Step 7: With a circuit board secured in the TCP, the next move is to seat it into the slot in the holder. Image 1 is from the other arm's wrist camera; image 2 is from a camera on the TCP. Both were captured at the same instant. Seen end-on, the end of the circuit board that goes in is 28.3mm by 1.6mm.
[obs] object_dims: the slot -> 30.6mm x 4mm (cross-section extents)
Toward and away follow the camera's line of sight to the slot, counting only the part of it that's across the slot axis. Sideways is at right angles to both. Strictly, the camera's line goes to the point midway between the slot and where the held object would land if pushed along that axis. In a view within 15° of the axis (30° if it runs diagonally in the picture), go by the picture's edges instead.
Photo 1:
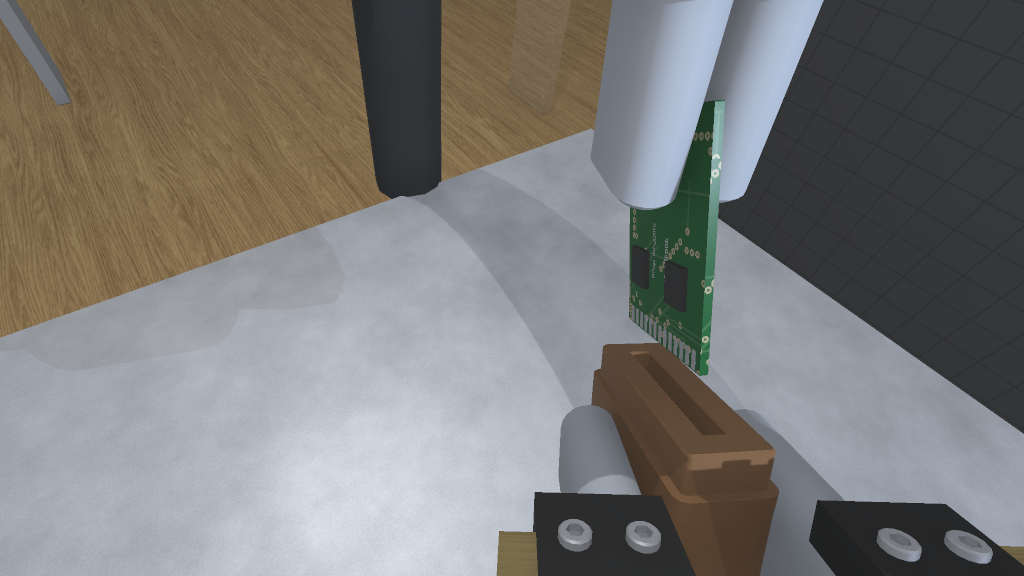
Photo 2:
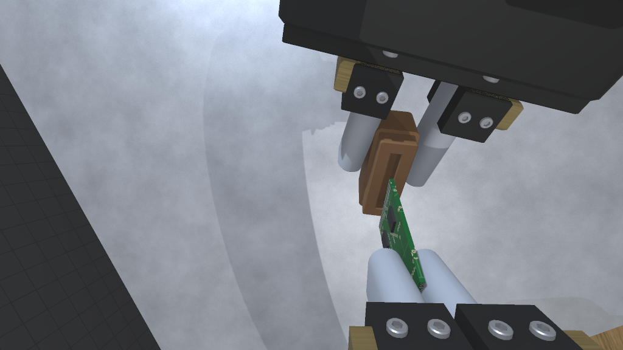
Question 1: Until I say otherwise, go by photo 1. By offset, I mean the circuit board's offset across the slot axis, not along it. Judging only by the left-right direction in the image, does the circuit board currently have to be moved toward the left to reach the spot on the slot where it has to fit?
No
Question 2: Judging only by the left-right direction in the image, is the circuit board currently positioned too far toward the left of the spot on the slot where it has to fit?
Yes
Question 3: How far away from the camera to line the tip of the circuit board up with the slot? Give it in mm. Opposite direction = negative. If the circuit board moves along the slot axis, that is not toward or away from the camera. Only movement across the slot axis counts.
-5
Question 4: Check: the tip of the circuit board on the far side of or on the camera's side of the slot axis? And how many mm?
5 mm to the far side
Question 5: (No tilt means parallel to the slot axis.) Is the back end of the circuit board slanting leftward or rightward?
It slants leftward.
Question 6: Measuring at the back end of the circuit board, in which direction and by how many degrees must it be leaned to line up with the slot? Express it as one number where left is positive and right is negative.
-5°
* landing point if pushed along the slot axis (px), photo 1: (659, 371)
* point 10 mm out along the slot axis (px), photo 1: (679, 337)
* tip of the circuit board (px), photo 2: (385, 203)
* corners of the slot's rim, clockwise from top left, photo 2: (391, 154), (401, 155), (384, 209), (375, 208)
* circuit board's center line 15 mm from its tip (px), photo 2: (392, 232)
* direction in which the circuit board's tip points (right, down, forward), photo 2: [0.02, -0.64, 0.77]
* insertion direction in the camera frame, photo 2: [0.11, -0.64, 0.76]
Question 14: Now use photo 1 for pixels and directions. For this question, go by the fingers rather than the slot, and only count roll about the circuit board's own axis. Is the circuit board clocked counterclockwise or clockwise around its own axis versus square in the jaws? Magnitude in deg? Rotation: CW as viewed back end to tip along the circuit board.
1 deg counterclockwise
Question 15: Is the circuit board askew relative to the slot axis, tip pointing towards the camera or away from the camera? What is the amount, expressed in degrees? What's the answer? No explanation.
3 deg away
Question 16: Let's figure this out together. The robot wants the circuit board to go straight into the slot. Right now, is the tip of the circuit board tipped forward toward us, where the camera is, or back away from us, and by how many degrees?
Back away from us, 3 degrees.
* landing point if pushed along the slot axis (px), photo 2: (384, 193)
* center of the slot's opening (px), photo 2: (387, 183)
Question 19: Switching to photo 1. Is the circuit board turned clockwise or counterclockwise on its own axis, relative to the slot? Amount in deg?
4 deg counterclockwise
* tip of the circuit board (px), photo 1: (662, 343)
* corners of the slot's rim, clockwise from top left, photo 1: (632, 352), (649, 352), (727, 432), (703, 433)
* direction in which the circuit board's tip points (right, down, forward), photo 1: [0.07, 0.95, 0.30]
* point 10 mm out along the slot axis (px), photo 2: (389, 200)
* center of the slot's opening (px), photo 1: (672, 386)
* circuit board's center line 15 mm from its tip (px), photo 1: (665, 270)
